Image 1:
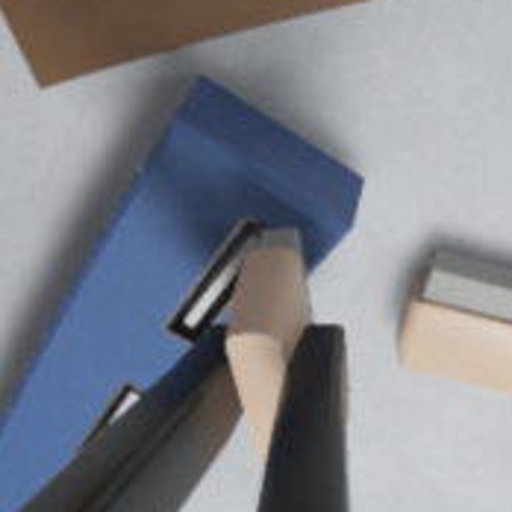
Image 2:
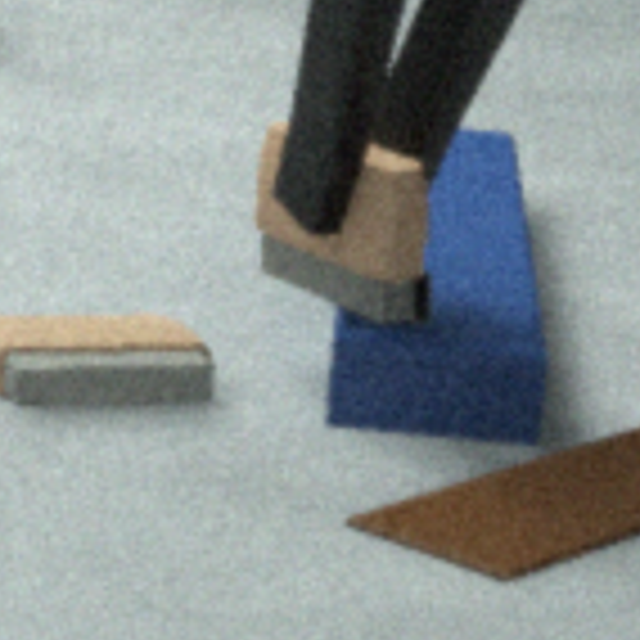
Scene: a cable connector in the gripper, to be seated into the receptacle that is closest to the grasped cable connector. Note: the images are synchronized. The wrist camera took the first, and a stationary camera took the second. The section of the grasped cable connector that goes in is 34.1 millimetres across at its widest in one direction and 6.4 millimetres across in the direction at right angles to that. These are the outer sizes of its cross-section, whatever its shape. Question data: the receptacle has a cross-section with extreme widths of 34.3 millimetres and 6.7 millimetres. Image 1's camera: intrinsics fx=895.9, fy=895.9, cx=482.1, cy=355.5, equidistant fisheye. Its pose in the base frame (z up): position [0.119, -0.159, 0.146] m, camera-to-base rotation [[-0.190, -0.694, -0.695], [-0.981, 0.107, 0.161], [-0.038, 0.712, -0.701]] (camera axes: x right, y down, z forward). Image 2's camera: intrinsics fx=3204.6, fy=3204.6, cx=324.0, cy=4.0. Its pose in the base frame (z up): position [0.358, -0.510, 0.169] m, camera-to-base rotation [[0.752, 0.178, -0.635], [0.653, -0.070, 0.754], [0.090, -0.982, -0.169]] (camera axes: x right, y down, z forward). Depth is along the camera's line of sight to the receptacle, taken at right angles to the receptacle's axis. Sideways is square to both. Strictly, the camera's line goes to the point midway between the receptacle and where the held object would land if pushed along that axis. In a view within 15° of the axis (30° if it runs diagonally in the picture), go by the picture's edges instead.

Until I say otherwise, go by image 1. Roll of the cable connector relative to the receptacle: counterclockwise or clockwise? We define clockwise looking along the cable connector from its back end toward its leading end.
Counterclockwise
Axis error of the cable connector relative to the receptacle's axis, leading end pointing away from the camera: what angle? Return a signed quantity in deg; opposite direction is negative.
+2
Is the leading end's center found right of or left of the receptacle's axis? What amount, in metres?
0.014 m right
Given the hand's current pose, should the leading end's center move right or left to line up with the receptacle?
Left
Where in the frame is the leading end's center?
(294, 303)
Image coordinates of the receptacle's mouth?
(218, 286)
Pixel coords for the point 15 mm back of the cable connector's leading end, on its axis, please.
(280, 361)
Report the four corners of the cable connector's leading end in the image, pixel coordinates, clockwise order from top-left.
(262, 228), (298, 227), (322, 369), (290, 369)
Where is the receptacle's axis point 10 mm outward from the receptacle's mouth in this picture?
(204, 324)
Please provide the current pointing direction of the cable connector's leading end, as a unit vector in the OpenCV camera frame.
[0.00, -0.70, 0.71]
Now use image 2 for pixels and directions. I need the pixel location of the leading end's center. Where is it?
(333, 295)
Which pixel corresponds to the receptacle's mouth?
(408, 295)
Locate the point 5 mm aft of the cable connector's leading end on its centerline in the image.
(335, 267)
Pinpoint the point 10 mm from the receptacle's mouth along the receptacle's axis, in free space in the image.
(413, 239)
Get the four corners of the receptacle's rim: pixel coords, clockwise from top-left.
(389, 269), (427, 272), (427, 323), (388, 320)
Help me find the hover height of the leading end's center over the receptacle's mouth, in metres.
0.000
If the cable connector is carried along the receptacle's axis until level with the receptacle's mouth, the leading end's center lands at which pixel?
(333, 297)
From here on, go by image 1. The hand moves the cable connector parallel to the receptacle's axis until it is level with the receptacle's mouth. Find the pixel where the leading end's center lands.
(294, 301)
